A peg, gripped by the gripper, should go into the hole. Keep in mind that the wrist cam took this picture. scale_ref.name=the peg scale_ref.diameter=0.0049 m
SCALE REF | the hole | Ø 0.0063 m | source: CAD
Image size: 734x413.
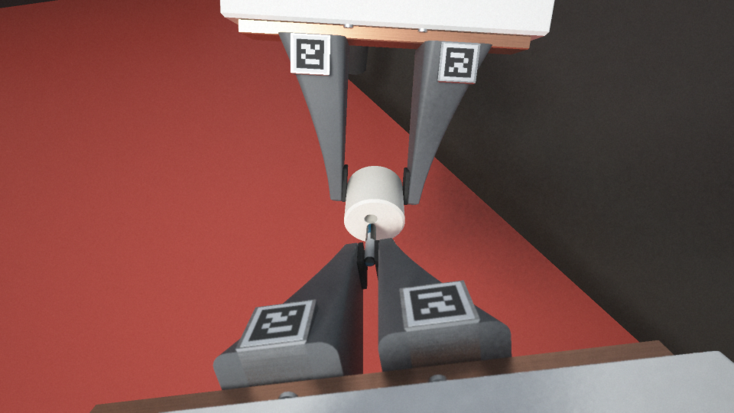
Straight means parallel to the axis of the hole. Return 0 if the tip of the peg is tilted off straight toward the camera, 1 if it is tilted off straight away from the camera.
1
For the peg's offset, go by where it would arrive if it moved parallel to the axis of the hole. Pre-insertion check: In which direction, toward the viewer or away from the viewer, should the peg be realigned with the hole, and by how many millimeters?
Toward the viewer, 3.4 mm
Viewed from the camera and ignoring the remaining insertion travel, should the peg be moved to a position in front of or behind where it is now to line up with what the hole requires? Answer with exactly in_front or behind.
in_front
